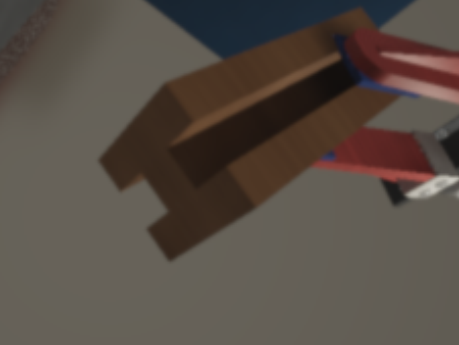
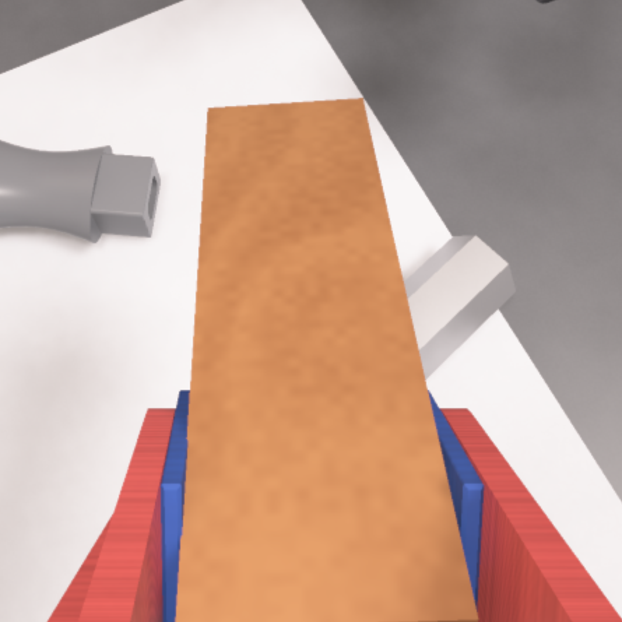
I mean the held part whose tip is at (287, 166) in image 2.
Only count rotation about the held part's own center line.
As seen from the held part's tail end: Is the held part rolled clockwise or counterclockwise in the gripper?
Counterclockwise

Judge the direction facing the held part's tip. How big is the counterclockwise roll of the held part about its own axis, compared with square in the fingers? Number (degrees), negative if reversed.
-4

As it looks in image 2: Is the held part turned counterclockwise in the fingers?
Yes

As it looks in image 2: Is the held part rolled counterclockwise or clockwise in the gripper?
Counterclockwise
